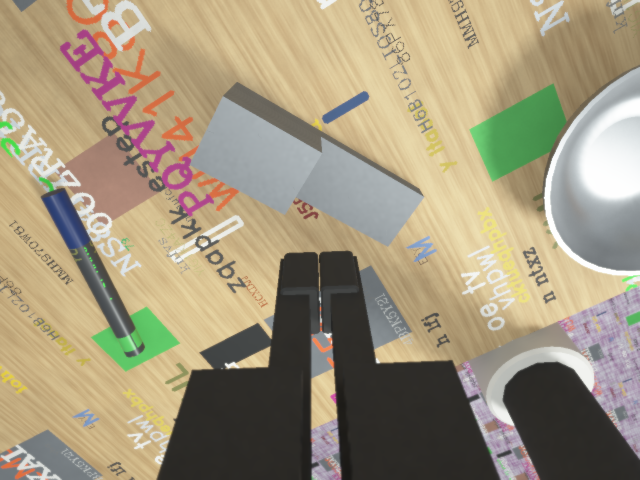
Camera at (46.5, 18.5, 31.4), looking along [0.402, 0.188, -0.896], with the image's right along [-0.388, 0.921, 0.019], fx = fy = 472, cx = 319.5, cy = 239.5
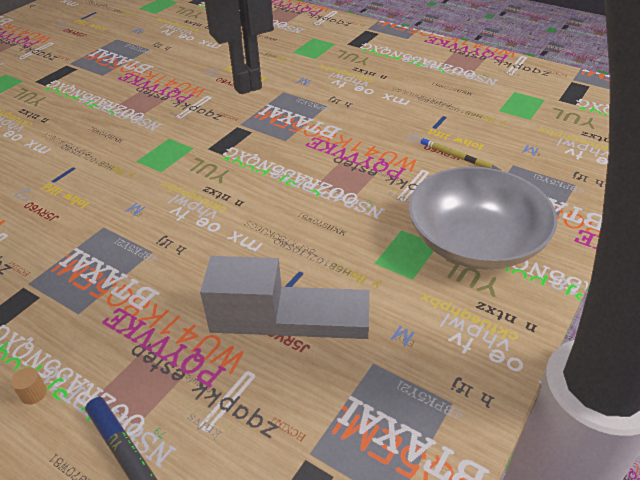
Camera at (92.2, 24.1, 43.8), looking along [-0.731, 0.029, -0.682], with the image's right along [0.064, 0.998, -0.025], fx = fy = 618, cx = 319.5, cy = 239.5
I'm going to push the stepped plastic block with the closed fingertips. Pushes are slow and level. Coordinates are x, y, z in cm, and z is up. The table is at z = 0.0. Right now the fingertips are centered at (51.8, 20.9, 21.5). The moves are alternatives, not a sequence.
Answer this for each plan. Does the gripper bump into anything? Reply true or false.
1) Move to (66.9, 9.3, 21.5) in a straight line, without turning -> false
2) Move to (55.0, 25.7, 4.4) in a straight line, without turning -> false
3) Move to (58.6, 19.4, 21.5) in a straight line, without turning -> false
